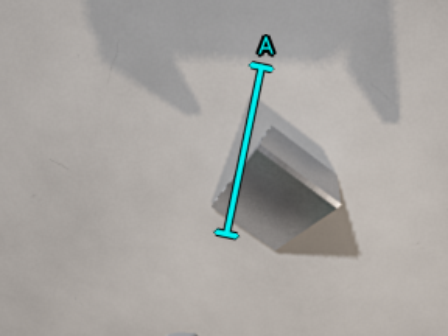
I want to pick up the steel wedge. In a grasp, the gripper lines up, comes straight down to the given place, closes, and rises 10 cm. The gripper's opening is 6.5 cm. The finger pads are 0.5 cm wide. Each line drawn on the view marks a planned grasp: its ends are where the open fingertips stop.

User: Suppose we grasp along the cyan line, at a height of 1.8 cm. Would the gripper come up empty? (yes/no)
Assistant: yes
